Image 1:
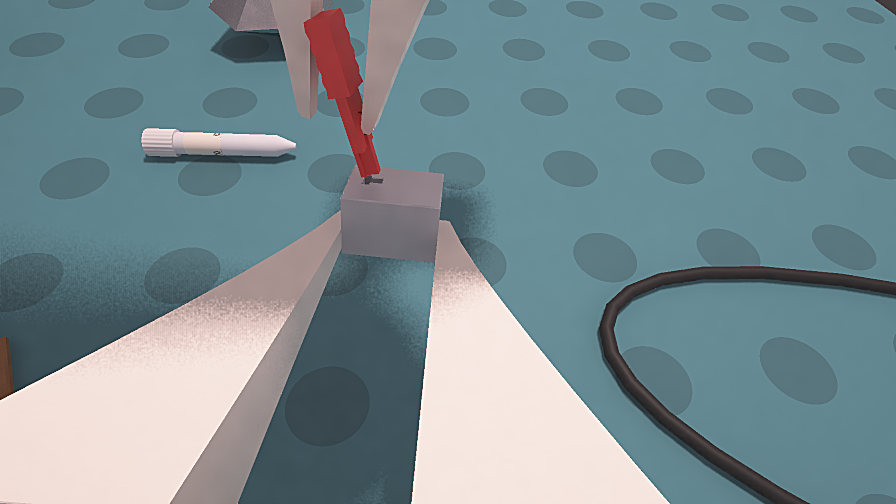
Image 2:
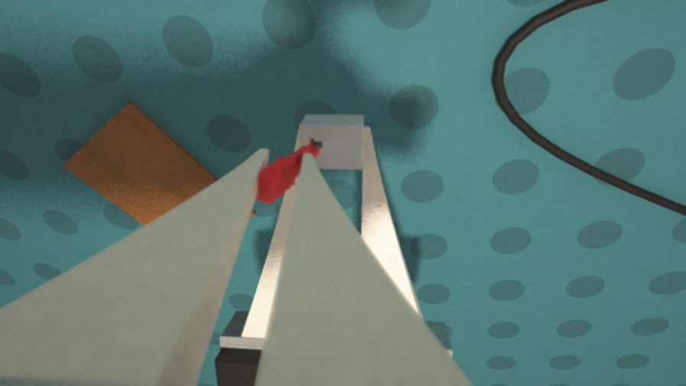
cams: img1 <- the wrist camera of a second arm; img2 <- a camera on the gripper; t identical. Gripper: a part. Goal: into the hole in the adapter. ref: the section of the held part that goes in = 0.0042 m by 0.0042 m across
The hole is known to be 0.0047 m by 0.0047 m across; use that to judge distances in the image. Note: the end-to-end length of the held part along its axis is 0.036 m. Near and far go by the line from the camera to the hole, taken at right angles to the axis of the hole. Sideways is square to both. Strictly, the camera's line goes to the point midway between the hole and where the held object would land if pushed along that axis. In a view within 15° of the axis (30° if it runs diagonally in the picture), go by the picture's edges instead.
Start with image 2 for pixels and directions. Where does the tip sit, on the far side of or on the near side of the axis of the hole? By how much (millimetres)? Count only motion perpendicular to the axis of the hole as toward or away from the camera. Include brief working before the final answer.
Image 2: tip at (314, 149), hole at (316, 144)
Image 1: tip at (372, 172), hole at (373, 180)
Let g be the gap along the axis, d the offset away from image 2's camera, and s the offset to the right in image 2
s ≈ 0.4 mm
In image 2 it looks 1.8 mm out along the axis: 0.35 g + 0.94 d = 1.8
In image 1 it looks 1.7 mm out along the axis: 0.88 g - 0.39 d - 0.28 s = 1.7
Solving: g = 2.5 mm, d = 1.0 mm
Answer: 1.0 mm to the far side
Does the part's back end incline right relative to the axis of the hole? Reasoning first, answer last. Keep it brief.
Tip at (314, 149)
30 mm back along its center line: (273, 181)
If it were straight, that would be at (299, 182)
The difference has a component of 24.0 px left
At about 3.3 px/mm, that's 24.0 / 3.3 = 7.3 mm
Its back end leans asin(7.3 / 30) = 14° that way, so its tip points right
Answer: no
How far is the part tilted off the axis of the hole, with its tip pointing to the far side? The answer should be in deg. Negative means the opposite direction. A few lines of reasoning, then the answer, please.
Tip at (314, 149)
30 mm back along its center line: (273, 181)
If it were straight, that would be at (299, 182)
The difference has a component of 12.6 px to the far side
At about 2.91 px/mm, that's 12.6 / 2.91 = 4.3 mm
Its back end leans asin(4.3 / 30) = 8° that way, so its tip points to the near side
Answer: -8
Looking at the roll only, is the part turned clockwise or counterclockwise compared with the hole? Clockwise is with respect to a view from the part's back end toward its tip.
clockwise
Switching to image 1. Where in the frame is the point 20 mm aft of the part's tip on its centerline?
(346, 92)
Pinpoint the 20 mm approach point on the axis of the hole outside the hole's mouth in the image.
(374, 100)
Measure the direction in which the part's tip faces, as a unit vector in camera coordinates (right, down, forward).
[0.19, 0.79, 0.59]
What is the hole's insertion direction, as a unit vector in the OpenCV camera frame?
[-0.10, 0.80, 0.59]
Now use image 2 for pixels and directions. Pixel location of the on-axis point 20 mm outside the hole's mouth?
(306, 163)
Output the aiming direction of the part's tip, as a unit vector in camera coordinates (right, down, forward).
[0.37, -0.42, 0.83]
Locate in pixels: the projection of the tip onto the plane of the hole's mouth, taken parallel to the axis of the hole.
(315, 147)
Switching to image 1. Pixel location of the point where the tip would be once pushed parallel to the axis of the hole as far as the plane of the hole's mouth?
(371, 182)
